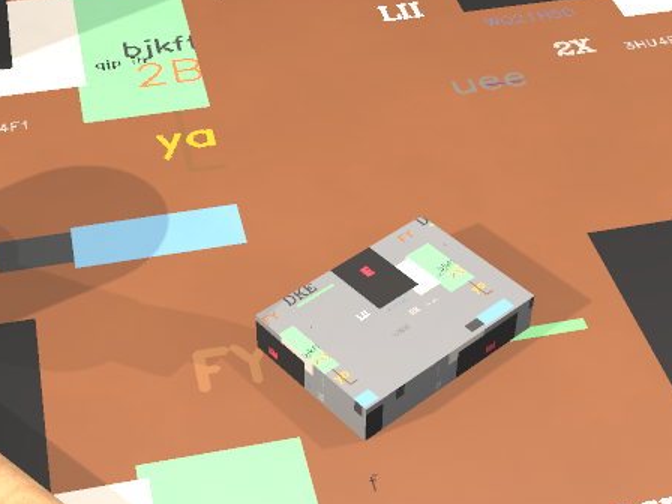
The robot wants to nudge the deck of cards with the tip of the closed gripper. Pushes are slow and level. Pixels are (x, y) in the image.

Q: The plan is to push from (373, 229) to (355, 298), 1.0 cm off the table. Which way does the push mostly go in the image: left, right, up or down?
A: down

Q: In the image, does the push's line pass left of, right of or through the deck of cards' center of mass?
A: Left of it

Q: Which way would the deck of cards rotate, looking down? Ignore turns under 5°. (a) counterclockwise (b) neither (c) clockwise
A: a
